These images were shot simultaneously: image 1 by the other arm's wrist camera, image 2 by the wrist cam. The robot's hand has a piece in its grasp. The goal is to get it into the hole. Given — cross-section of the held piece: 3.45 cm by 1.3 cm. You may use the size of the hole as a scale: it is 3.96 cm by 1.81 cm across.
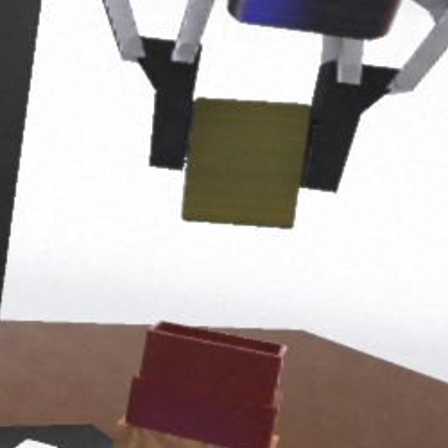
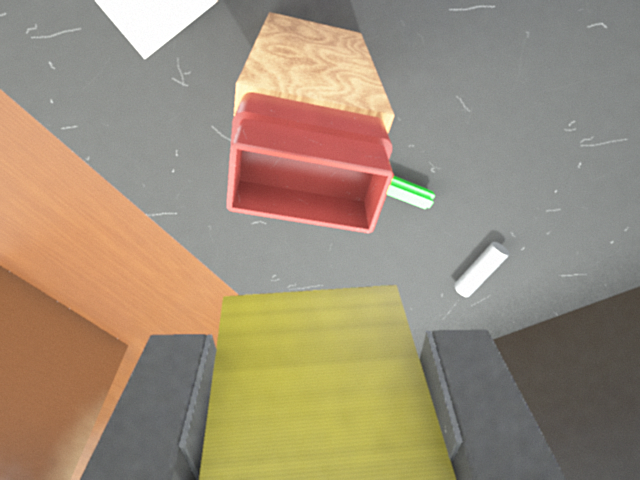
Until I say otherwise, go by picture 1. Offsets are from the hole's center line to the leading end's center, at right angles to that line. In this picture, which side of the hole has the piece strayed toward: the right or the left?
It has strayed toward the left.
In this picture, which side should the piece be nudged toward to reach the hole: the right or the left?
It should be nudged toward the right.
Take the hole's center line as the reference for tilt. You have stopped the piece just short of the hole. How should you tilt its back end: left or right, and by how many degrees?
Right, 4°
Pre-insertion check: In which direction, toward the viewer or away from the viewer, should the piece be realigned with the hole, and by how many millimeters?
Toward the viewer, 6.0 mm
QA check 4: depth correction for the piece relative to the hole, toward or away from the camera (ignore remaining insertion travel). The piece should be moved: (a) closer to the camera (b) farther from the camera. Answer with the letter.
a
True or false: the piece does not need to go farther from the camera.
True
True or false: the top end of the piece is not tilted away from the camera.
False
